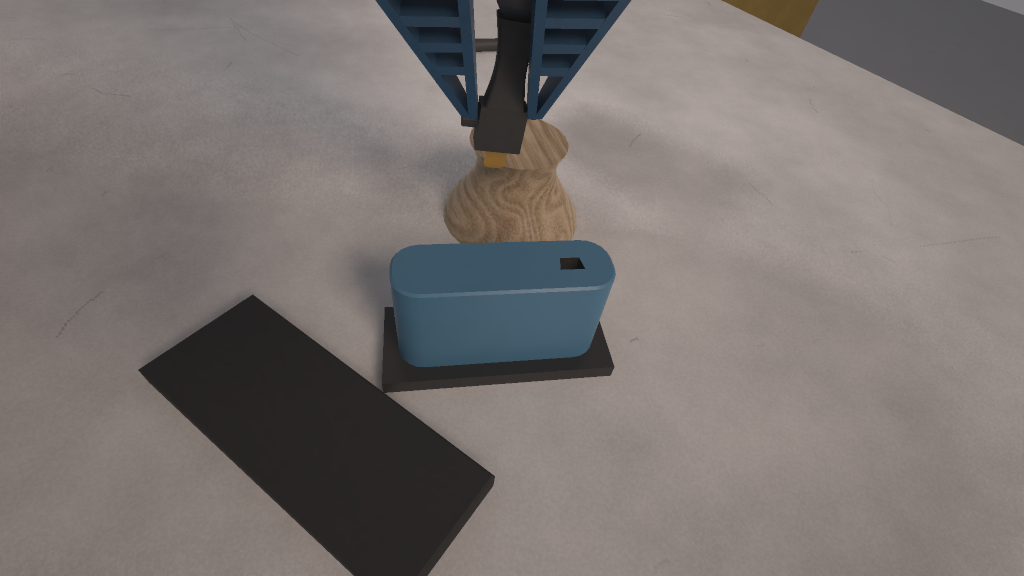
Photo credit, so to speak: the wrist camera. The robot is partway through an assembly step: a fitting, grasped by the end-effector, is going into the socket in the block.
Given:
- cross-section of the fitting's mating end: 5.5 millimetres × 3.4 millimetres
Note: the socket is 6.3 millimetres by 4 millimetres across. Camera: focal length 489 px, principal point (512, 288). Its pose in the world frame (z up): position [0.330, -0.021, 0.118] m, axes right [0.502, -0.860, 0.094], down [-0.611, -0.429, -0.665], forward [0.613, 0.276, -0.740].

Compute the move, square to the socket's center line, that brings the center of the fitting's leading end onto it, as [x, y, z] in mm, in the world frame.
[-12.0, -31.1, 0.0]

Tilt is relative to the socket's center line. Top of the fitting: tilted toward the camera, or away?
Away

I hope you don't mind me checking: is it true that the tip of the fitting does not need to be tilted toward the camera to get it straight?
Yes

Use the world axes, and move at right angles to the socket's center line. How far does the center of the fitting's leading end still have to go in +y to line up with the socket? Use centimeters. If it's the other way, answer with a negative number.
-3.11

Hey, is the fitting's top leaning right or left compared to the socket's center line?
Right

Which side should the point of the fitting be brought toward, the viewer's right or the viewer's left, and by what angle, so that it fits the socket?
The viewer's right, 5°

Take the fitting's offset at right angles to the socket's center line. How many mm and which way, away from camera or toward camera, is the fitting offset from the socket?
23.2 mm away from the camera.

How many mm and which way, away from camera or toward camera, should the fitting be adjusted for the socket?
23.2 mm toward the camera.

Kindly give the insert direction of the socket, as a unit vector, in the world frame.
[0.00, 0.00, -1.00]

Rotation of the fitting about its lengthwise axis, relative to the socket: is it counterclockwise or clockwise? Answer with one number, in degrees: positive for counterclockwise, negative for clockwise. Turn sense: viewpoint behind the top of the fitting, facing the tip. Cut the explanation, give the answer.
-1

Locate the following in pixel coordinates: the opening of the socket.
(571, 263)

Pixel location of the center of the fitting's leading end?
(492, 165)

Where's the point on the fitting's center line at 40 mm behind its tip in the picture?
(523, 1)

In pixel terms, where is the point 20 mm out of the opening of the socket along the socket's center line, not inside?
(588, 199)

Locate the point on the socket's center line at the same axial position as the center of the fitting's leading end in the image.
(578, 236)

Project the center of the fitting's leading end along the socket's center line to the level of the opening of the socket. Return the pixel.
(490, 192)
